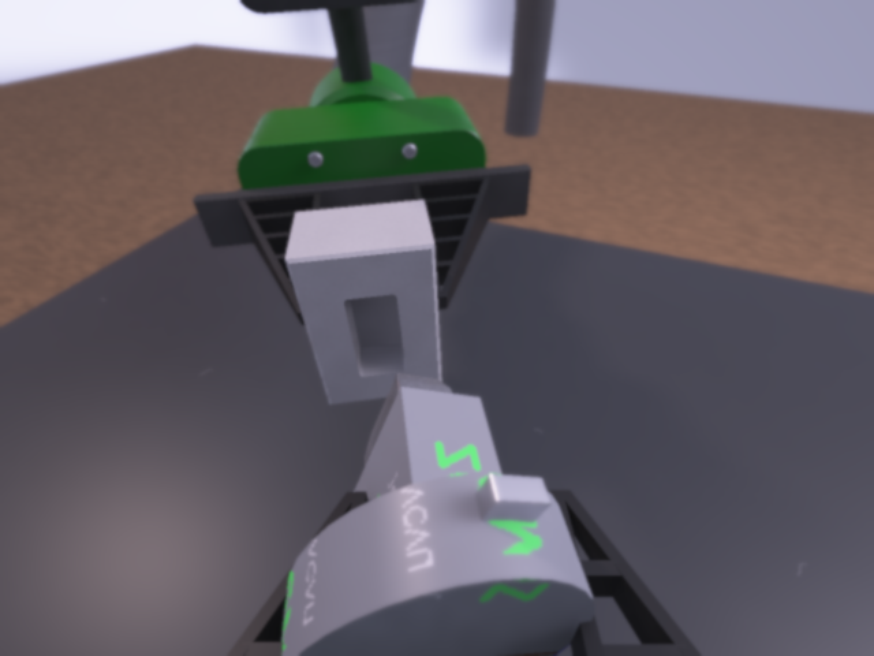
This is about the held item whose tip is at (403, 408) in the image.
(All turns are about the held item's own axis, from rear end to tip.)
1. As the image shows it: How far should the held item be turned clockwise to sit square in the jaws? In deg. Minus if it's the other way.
-23.2

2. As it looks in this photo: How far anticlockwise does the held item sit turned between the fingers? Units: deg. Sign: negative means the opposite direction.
-23.2
